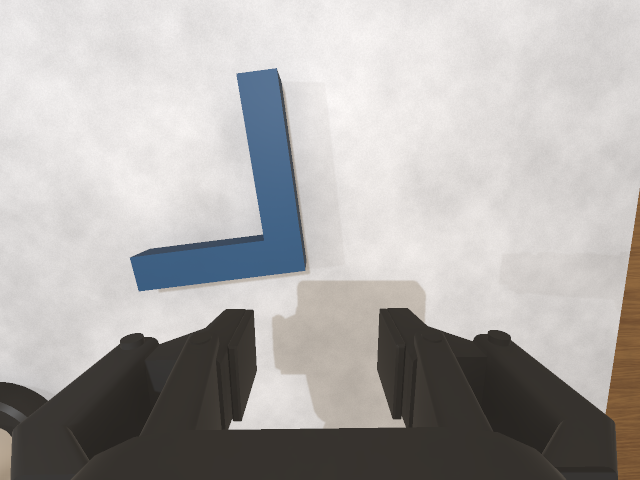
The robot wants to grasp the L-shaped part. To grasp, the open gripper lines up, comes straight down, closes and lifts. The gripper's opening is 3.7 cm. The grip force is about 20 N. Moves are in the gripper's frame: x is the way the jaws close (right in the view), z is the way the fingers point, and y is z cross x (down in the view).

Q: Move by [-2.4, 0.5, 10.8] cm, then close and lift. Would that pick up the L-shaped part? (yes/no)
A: no

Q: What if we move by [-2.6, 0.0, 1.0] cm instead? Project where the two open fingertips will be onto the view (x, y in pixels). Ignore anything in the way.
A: [183, 325] and [294, 324]

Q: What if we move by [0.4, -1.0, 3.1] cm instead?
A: [280, 276] and [373, 275]

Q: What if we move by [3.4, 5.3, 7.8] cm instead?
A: [342, 350] and [404, 350]

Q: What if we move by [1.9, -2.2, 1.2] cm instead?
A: [317, 259] and [430, 258]
